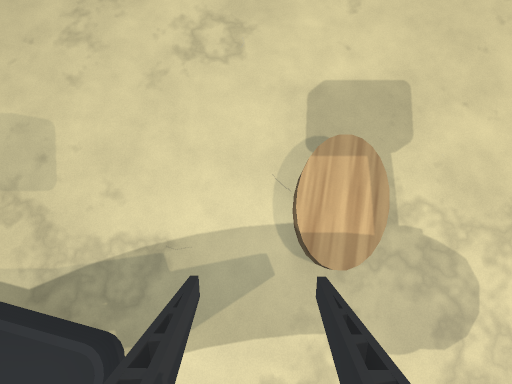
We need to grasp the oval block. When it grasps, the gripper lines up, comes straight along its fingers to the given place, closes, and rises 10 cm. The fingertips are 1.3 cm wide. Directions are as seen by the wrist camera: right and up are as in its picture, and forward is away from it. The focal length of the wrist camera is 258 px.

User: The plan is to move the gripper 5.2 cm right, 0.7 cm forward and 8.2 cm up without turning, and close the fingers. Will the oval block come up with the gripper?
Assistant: No.

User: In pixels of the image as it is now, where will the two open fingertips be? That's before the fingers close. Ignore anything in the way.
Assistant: (295, 132) and (407, 132)

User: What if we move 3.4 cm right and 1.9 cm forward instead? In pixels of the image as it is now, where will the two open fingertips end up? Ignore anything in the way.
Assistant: (264, 274) and (367, 275)

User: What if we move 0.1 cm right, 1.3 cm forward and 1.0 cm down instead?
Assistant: (205, 295) and (311, 295)
